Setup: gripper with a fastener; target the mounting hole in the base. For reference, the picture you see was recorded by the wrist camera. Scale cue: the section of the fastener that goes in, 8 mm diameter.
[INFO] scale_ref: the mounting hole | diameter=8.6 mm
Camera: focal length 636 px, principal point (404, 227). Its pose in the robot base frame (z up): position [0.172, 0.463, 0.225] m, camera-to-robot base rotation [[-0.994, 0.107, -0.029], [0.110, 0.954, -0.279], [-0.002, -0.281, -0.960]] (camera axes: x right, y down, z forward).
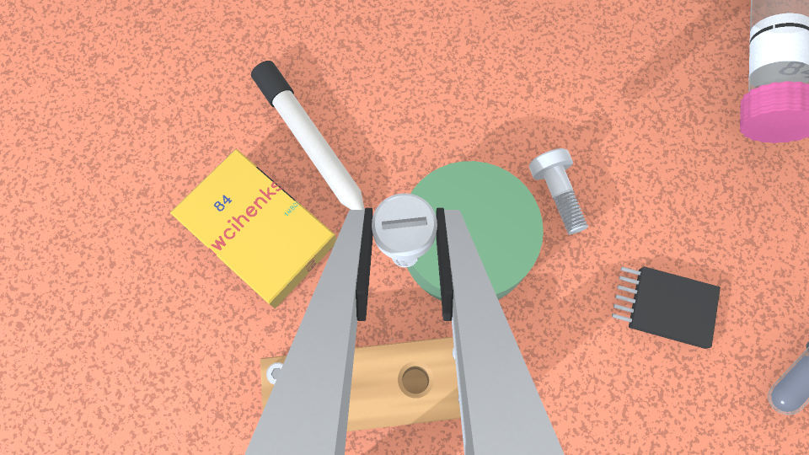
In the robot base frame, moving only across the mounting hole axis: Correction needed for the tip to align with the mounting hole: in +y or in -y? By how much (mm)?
+y, 32.1 mm

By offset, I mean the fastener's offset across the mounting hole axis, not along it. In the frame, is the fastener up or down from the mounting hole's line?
It's up from the line in the frame.

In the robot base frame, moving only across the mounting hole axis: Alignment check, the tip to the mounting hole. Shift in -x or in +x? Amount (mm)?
+x, 0.2 mm

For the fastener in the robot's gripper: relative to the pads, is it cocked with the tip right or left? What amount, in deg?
0°

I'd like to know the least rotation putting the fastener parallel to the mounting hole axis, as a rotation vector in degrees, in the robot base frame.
[0, 0, 0]

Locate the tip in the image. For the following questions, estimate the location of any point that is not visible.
(404, 253)

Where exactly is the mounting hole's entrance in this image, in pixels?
(415, 379)

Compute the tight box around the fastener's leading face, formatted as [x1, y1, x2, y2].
[391, 240, 418, 267]

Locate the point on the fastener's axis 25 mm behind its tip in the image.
(404, 228)

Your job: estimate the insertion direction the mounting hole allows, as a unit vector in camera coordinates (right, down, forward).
[0.00, 0.28, 0.96]

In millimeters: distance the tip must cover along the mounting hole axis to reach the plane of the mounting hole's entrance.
Unclear from nearly end-on: about 19 to 40 mm. A side view would help.

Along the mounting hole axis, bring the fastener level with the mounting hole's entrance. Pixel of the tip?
(405, 279)

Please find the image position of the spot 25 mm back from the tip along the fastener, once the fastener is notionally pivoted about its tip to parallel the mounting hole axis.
(404, 228)
